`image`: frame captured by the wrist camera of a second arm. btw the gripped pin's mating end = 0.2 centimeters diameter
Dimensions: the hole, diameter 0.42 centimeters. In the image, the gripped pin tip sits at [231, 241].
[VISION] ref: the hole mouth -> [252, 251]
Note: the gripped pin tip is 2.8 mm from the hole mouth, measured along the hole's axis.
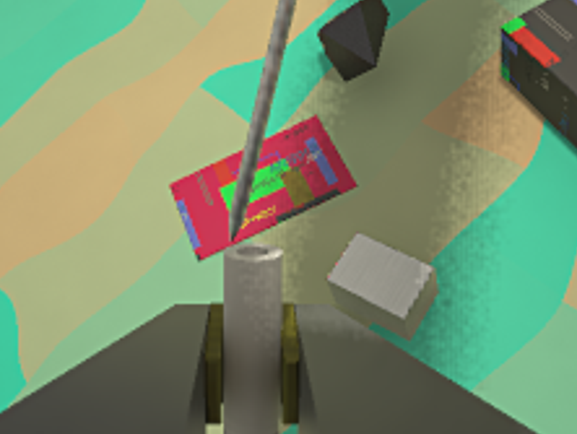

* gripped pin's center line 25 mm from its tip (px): [277, 44]
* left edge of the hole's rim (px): [236, 251]
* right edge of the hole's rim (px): [269, 251]
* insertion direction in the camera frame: [-0.01, 0.98, 0.19]
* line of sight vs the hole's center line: 72.6 degrees
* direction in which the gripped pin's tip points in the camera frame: [-0.22, 0.94, 0.27]
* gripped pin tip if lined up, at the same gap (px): [253, 231]
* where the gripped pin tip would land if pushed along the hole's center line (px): [231, 263]

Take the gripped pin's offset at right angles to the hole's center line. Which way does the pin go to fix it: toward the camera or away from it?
Away from the camera, 5 mm.

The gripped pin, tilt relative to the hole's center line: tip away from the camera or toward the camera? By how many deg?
away, 5.4 degrees

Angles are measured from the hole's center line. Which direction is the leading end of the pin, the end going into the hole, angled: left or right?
left

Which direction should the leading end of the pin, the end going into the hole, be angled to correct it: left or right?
right
